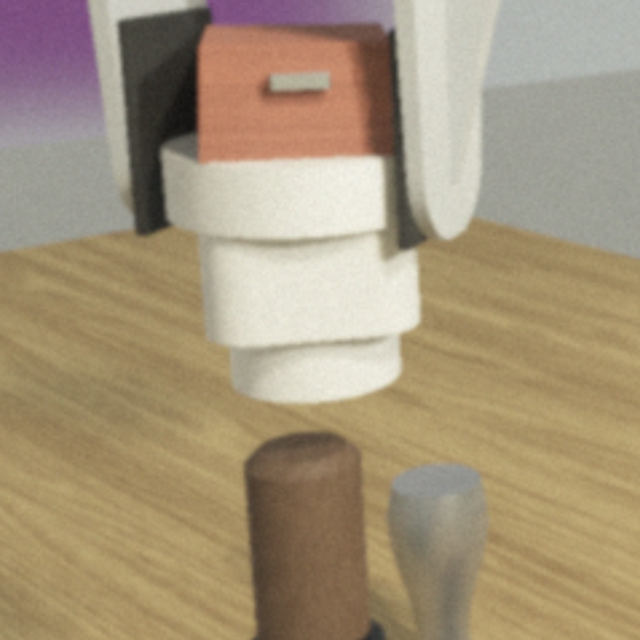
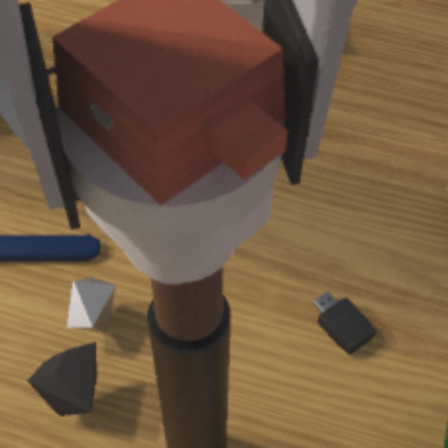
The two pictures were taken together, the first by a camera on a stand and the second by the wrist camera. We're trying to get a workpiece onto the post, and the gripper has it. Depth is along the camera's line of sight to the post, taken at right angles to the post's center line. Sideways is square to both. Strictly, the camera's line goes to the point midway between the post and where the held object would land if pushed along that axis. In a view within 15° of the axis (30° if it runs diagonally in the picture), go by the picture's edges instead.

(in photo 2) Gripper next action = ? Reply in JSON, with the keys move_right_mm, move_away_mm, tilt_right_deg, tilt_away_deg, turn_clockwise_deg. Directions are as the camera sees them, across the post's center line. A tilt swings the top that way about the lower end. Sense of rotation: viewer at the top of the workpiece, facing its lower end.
{"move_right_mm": 0.9, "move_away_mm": 3.5, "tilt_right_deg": 0, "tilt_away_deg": 0, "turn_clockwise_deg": 0}
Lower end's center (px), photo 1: (317,376)
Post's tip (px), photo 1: (302,447)
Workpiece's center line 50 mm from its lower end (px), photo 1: (297,39)
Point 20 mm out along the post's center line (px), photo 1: (293,317)
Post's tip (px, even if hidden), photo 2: (185,244)
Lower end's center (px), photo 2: (179,232)
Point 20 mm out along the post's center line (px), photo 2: (181,188)
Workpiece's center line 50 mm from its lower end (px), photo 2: (167,47)
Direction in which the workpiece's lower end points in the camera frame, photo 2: [-0.02, 0.53, 0.85]
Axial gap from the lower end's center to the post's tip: 10.0 mm
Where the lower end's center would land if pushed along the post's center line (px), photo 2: (181,258)
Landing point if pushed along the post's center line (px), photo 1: (321,439)
